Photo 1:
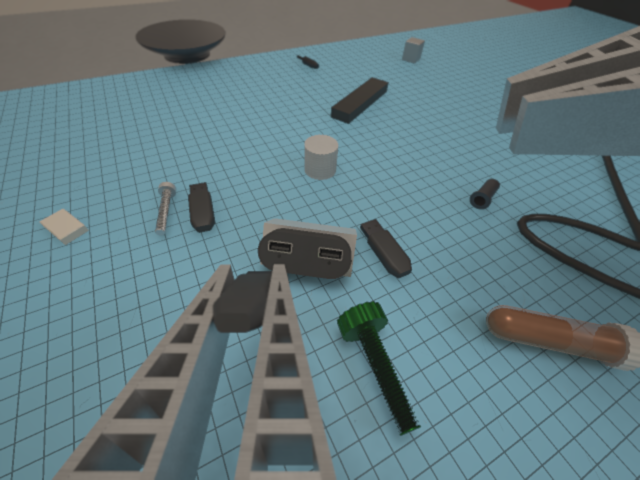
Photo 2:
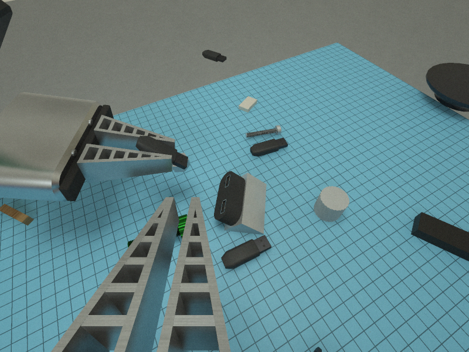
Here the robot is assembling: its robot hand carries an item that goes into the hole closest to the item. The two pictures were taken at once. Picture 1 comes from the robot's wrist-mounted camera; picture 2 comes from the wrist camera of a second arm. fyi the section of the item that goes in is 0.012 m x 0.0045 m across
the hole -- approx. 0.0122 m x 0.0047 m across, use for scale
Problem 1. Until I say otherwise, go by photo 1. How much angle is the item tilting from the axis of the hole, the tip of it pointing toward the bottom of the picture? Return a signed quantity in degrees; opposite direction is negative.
0

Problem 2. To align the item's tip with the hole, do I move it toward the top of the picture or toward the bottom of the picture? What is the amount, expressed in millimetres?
up, 3.7 mm

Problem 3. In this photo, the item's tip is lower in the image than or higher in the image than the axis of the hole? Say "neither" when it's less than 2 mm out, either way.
lower

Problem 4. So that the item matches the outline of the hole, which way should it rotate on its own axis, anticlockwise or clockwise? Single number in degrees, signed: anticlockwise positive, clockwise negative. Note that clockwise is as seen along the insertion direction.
-7

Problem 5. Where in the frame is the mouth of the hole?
[280, 246]

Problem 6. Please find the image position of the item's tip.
[262, 276]

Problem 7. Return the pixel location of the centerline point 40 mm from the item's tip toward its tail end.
[236, 317]

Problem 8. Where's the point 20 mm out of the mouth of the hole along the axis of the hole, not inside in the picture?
[271, 254]

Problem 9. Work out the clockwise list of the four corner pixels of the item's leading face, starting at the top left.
[247, 270], [277, 270], [277, 281], [248, 281]

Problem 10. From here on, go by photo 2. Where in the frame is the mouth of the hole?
[227, 181]

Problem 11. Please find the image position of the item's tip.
[186, 163]

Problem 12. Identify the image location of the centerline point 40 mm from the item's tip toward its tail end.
[142, 143]

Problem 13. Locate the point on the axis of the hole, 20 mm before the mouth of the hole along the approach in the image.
[210, 171]

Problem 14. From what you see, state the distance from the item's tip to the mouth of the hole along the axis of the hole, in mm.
43.6 mm

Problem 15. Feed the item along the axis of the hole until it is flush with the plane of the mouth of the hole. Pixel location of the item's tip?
[225, 184]

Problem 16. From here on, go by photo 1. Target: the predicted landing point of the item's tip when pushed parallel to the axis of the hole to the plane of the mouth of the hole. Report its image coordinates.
[283, 253]
